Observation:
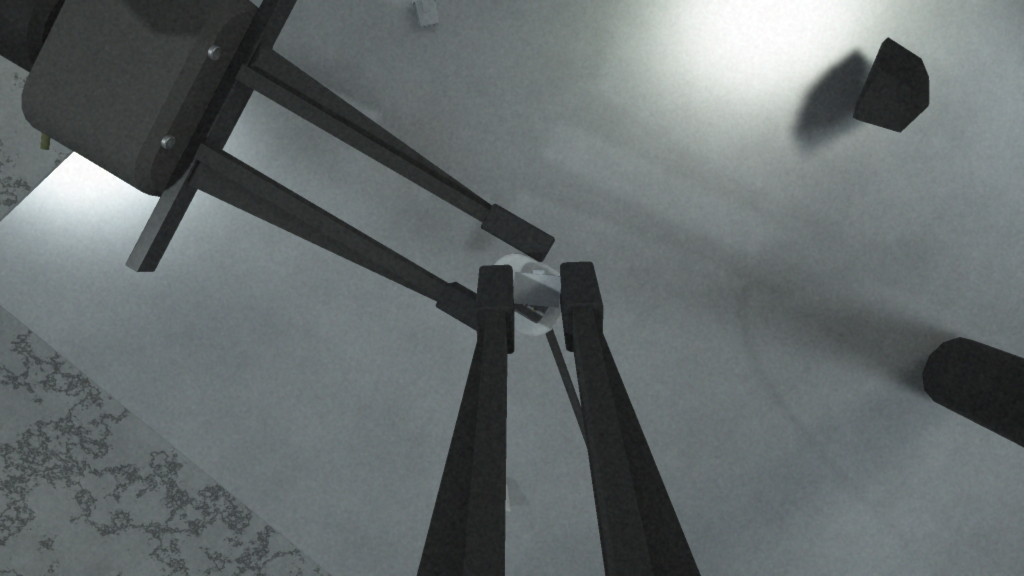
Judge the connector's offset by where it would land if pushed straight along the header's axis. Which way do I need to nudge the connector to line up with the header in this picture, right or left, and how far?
Left, 2.6 mm
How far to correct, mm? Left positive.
2.6 mm
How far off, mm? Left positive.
-2.6 mm
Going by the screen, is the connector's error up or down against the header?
The error is up on the screen.
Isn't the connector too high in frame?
Yes
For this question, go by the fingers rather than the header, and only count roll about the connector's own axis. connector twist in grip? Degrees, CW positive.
+8°
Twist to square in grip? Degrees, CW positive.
-8°
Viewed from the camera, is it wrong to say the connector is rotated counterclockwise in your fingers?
Yes
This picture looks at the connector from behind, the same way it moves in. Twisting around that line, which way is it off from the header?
Counterclockwise.
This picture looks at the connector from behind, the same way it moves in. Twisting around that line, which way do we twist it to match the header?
Clockwise.
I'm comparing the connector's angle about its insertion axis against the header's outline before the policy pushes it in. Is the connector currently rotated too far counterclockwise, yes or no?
Yes.
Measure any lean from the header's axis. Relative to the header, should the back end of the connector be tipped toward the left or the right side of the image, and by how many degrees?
Toward the left side, 3 degrees
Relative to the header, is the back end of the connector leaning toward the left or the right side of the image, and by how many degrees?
Toward the right side, 3 degrees
